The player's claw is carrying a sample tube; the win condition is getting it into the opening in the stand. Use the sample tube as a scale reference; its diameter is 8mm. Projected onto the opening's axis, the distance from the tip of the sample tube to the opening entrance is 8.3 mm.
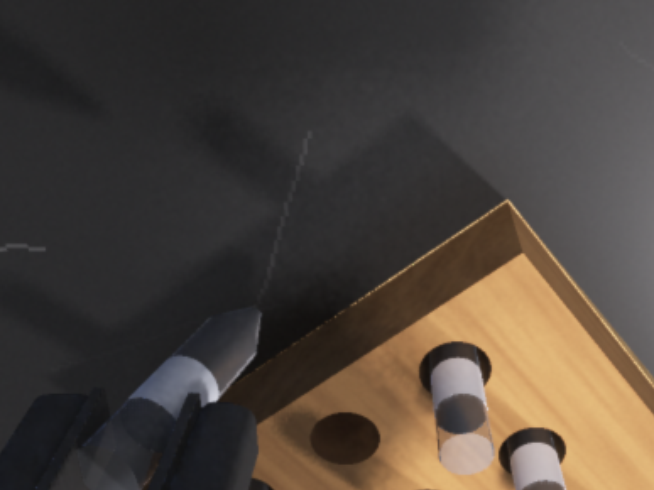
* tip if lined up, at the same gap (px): [344, 473]
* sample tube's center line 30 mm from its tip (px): [133, 443]
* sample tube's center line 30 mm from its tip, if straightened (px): [226, 459]
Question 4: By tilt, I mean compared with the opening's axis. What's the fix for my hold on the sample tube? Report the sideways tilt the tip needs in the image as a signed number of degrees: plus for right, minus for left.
-21°
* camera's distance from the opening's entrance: 15.3 cm
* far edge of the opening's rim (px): [341, 464]
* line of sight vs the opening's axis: 42°
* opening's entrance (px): [345, 439]
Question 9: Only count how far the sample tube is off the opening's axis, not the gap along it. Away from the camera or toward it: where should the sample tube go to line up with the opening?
Away from it
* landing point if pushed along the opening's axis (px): [260, 281]
